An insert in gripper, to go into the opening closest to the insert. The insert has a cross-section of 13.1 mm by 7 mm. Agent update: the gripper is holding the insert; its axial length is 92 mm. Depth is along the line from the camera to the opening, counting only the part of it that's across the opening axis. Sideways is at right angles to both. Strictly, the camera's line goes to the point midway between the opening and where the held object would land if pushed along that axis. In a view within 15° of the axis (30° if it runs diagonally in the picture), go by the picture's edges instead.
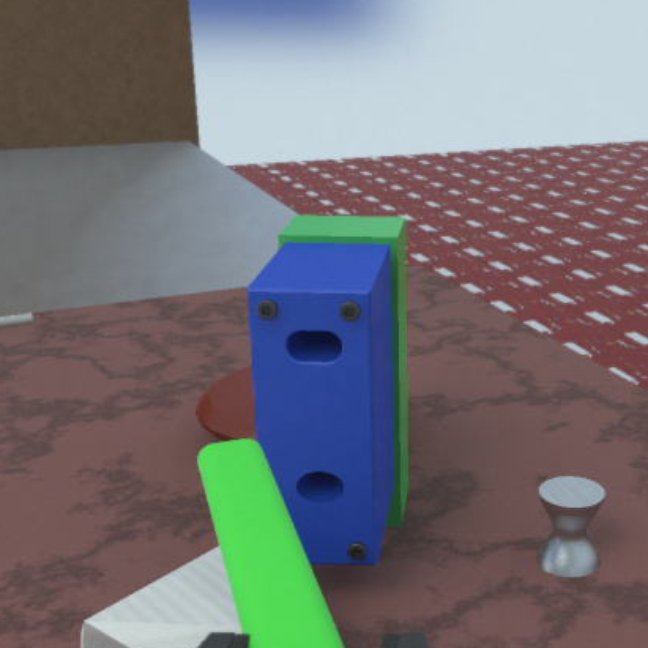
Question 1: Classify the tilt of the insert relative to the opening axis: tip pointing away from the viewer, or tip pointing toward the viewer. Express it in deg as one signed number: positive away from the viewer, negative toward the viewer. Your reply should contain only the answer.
12
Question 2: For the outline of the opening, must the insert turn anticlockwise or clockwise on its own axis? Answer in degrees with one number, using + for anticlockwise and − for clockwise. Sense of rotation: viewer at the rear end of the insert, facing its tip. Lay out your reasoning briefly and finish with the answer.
Across its tip, its midline runs from (202, 459) to (256, 450)
Matched to the opening, that would run from (202, 458) to (256, 451)
So it's rolled about 1° anticlockwise
So: -1
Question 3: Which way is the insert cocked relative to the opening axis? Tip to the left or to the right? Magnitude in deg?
18° left
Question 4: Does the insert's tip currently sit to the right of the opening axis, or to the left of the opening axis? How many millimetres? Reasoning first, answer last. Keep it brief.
Tip at (229, 454), opening at (314, 347)
Gap along the axis ≈ 66.4 mm
Pushed straight in, it lands at (291, 347)
Its miss has a component of 19.9 px to the left
Scale that way ≈ 3.74 px/mm
Offset = 19.9 / 3.74 = 5.3 mm
So: 5.3 mm left
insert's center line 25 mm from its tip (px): (247, 508)
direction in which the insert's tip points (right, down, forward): [-0.37, -0.29, 0.88]
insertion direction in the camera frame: [0.00, -0.32, 0.95]
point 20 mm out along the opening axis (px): (300, 374)
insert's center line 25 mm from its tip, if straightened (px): (195, 514)
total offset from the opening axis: 6.1 mm
